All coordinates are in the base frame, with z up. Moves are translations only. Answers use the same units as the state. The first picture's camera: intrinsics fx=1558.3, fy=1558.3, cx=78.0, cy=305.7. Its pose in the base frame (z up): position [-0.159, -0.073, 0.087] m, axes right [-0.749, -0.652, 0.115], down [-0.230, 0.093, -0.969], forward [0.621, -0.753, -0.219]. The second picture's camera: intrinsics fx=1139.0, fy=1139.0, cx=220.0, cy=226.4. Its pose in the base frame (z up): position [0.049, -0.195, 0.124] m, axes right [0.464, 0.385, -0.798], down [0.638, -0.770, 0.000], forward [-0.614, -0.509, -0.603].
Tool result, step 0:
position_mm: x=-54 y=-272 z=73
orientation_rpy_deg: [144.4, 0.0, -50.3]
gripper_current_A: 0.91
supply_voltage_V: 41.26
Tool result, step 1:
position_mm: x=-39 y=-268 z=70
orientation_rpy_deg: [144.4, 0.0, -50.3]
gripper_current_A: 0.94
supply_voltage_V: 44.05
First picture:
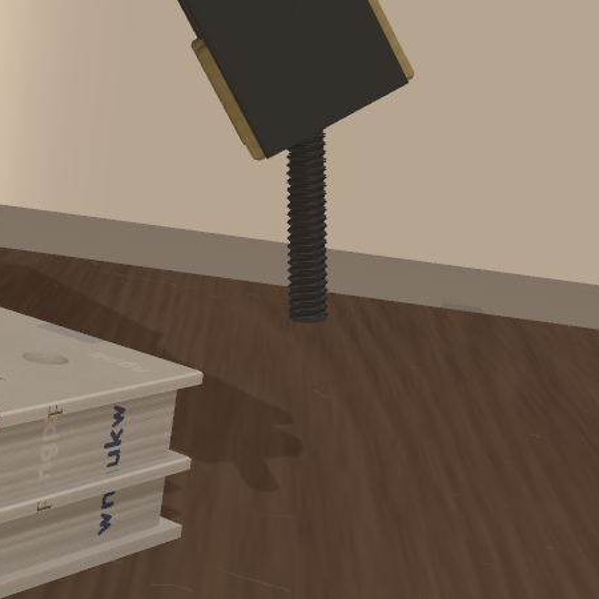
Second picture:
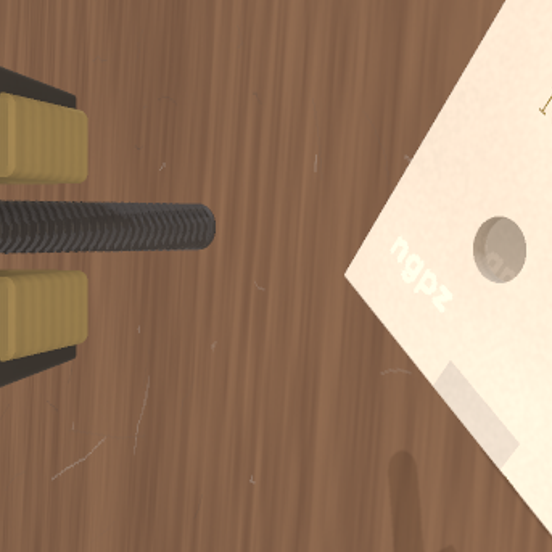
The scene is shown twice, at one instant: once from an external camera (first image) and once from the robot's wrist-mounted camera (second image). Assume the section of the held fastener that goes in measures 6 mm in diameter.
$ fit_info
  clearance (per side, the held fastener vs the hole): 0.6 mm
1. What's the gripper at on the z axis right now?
70
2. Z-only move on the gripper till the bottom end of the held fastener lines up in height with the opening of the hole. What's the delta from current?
x=0 y=0 z=-11
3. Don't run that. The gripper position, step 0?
x=-54 y=-272 z=73
